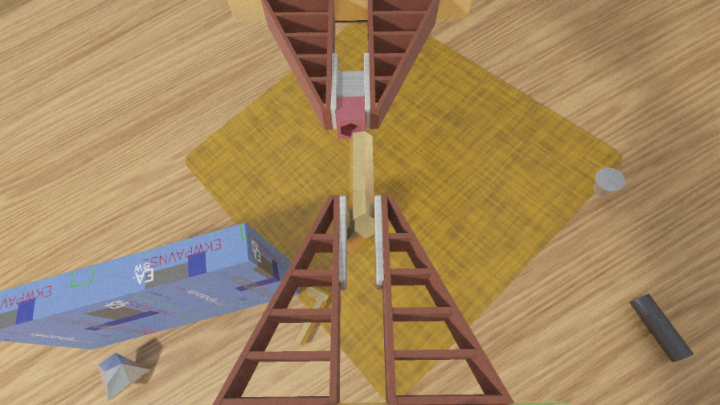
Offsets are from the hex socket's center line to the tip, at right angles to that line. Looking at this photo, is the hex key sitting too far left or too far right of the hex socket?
It's sitting too far right.
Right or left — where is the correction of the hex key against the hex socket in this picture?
Left
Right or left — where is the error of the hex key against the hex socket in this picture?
Right
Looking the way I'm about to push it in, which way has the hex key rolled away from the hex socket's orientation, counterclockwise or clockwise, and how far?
Clockwise, 17°.
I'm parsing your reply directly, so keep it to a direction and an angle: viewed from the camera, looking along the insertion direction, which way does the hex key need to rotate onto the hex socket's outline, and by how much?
counterclockwise 17°
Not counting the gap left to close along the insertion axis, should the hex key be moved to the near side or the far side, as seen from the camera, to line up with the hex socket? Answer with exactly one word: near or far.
far
